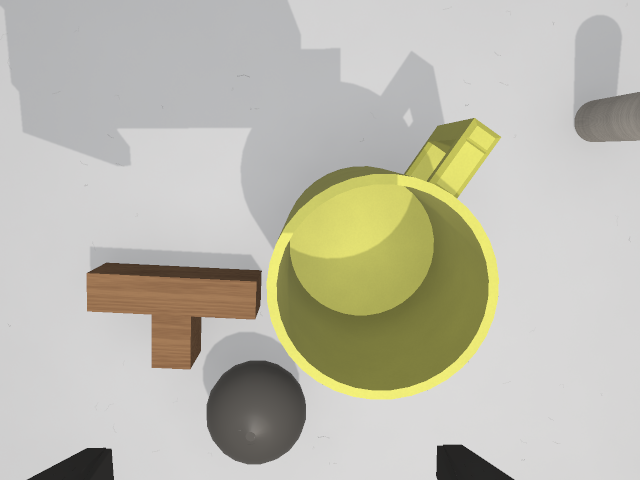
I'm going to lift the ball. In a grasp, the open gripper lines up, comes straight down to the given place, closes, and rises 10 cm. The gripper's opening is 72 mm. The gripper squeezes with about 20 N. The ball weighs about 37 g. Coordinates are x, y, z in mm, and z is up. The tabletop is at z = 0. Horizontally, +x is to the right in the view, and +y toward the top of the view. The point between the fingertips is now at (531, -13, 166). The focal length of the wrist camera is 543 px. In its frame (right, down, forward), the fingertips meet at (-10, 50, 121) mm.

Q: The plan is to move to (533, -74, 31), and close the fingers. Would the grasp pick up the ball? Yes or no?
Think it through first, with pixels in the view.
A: Open fingertips: (227, 420) and (375, 419)
Their height above the table: 31 mm
Way in: a finger hits the ball at (221, 436).
Answer: No
